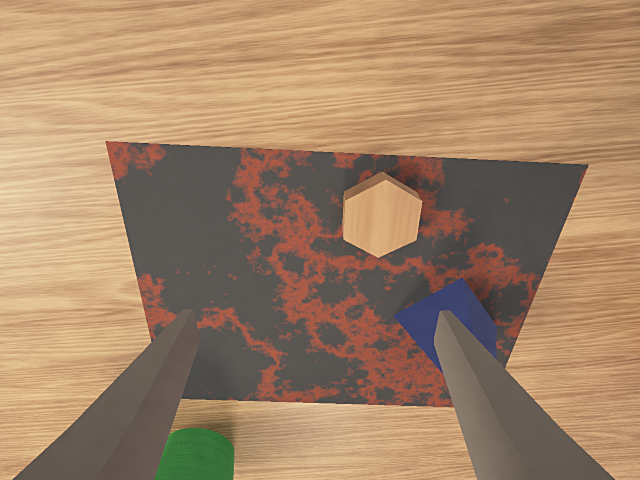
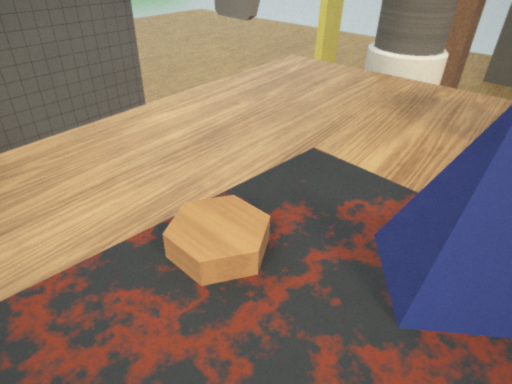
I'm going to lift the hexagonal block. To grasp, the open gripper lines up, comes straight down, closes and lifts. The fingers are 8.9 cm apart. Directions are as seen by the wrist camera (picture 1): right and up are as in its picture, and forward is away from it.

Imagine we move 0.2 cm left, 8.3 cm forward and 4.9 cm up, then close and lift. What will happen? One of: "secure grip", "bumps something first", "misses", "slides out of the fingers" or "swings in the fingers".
bumps something first

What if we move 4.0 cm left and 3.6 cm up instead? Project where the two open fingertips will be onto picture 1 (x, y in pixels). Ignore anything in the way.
(89, 227) and (329, 228)

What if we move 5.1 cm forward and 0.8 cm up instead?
(229, 286) and (405, 287)

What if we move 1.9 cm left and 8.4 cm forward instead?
(212, 292) and (361, 293)
